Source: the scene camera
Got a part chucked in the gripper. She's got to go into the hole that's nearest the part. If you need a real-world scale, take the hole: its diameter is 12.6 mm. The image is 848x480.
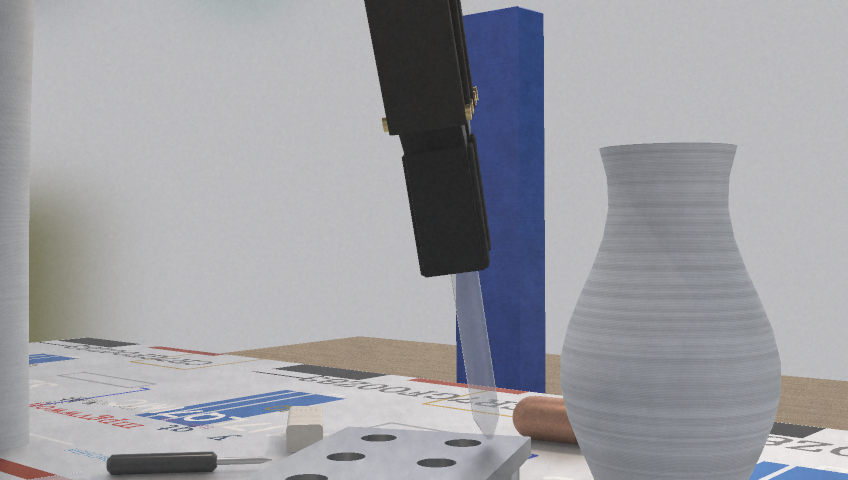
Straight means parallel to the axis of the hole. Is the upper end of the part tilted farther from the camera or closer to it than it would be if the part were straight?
closer
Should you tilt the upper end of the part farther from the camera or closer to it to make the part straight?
farther
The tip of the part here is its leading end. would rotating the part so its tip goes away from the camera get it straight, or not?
no
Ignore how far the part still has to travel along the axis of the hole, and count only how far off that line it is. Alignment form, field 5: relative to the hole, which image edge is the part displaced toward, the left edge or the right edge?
Right edge
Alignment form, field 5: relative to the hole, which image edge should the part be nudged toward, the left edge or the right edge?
Left edge
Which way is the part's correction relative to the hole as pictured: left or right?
Left
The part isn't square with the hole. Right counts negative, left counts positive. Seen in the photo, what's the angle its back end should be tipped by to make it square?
-8°
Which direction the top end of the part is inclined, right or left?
It is inclined to the left.
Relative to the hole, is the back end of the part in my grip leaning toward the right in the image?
No
